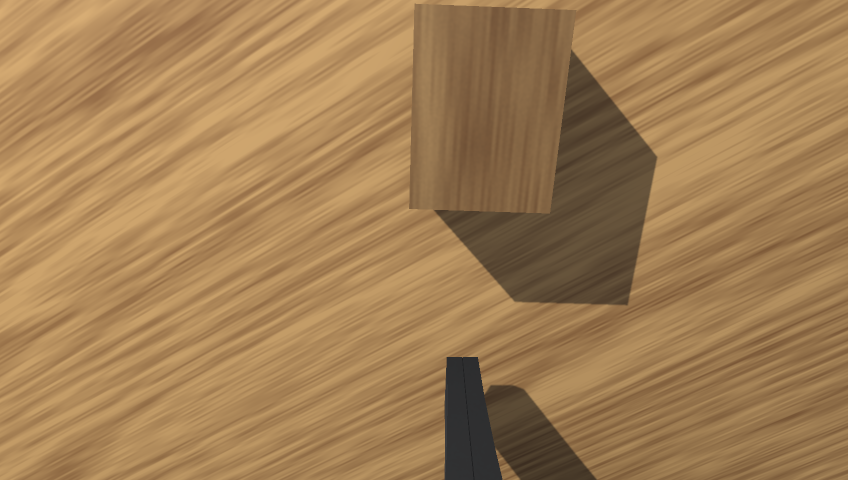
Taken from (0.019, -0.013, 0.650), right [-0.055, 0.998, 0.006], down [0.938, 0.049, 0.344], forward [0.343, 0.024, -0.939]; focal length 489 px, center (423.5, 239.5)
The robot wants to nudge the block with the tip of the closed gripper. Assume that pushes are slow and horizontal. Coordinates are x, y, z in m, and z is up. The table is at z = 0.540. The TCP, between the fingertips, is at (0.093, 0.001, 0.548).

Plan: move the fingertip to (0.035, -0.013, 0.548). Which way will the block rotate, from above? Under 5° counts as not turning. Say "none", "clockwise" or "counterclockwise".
clockwise

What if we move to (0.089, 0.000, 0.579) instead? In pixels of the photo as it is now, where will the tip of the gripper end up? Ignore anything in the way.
(472, 462)

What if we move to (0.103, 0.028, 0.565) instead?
(584, 465)
